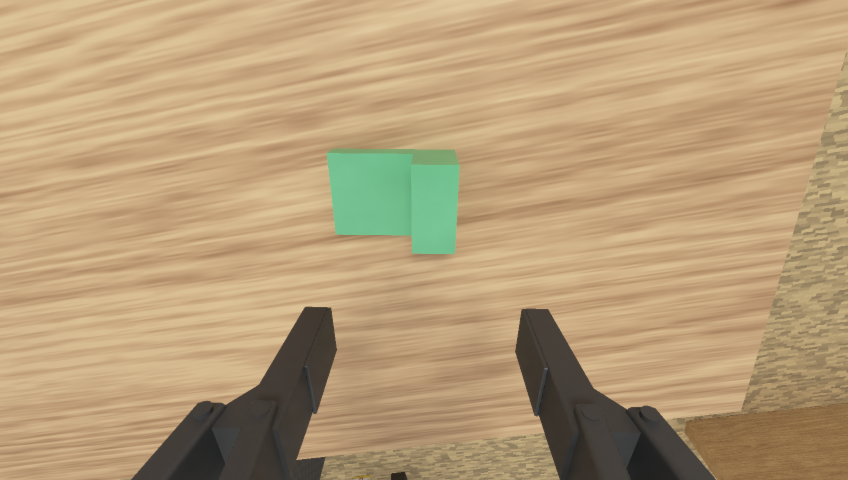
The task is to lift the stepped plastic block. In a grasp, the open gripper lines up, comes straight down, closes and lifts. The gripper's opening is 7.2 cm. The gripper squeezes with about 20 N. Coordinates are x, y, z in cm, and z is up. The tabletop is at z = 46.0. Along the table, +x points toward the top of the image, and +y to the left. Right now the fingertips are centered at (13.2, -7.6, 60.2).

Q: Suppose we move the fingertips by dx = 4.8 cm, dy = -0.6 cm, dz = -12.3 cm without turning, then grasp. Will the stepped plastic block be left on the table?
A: No
